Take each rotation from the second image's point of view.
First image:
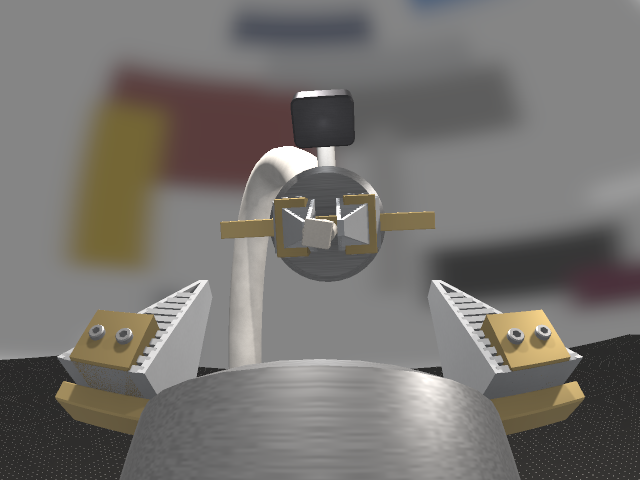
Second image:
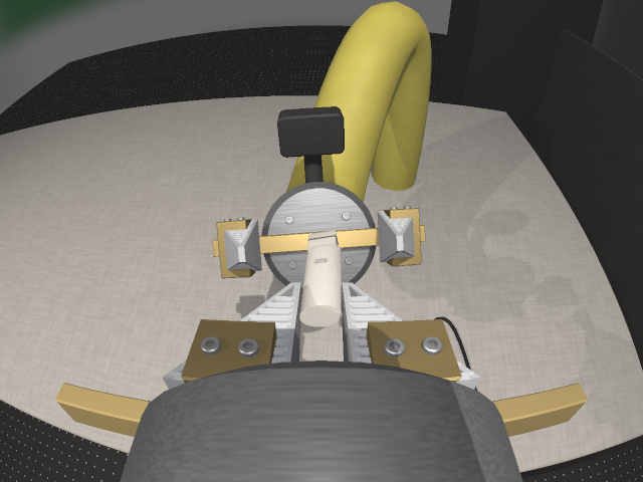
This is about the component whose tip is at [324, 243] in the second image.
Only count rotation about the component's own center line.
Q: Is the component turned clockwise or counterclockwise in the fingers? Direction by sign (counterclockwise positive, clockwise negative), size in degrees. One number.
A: 11
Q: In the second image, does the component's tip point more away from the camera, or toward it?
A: Away
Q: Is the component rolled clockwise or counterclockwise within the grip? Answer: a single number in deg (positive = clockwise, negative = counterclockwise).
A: -11
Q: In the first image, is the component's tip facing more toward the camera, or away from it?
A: Toward
